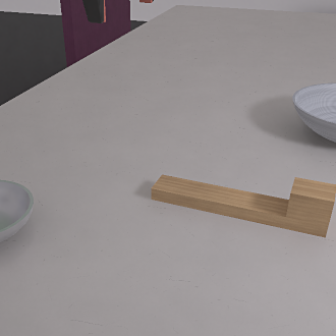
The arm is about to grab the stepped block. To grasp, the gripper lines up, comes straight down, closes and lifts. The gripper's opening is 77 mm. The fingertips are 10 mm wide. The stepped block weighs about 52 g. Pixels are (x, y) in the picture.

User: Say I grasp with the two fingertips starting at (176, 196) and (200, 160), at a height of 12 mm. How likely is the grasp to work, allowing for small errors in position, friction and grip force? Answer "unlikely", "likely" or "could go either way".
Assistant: could go either way
